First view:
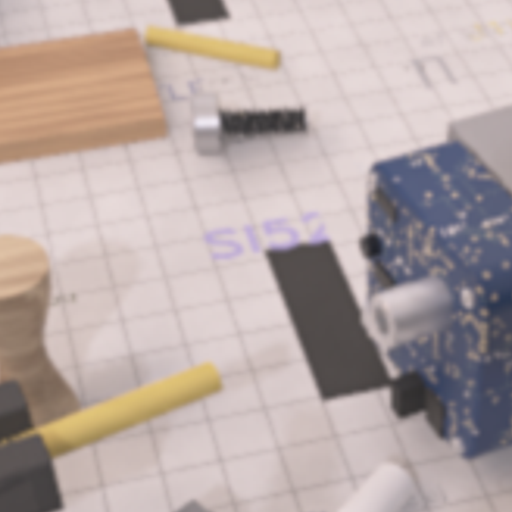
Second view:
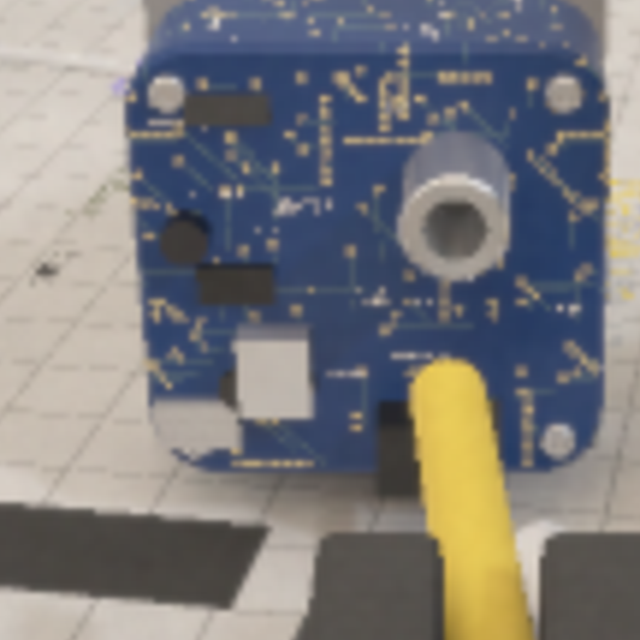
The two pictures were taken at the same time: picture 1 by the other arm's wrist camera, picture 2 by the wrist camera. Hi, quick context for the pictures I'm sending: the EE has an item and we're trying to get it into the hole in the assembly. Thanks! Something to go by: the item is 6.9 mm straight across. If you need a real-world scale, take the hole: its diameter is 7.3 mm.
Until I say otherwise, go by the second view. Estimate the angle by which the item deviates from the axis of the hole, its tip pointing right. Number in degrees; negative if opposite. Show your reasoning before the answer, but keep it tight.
Tip at x=447, y=393
30 mm back along its center line: x=476, y=566
If it were straight, that would be at x=440, y=567
The difference has a component of 35.6 px right
At about 12.5 px/mm, that's 35.6 / 12.5 = 2.8 mm
Its tail end leans asin(2.8 / 30) = 5° that way, so its tip points left
Answer: -5
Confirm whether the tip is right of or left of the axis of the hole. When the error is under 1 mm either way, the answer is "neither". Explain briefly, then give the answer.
Tip at x=447, y=393, hole at x=454, y=230
Gap along the axis ≈ 38.8 mm
Pushed straight in, it lands at x=454, y=230
Its miss has a component of 0.0 px right
Scale that way ≈ 9.05 px/mm
Offset = 0.0 / 9.05 = 0.0 mm
Answer: neither
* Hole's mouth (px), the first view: x=381, y=321
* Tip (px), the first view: x=215, y=375
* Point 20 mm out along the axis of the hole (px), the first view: x=297, y=348
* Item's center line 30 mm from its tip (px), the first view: x=82, y=429
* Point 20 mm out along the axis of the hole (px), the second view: x=451, y=307
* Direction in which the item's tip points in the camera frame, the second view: [-0.10, -0.46, 0.89]
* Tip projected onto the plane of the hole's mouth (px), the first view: x=381, y=321
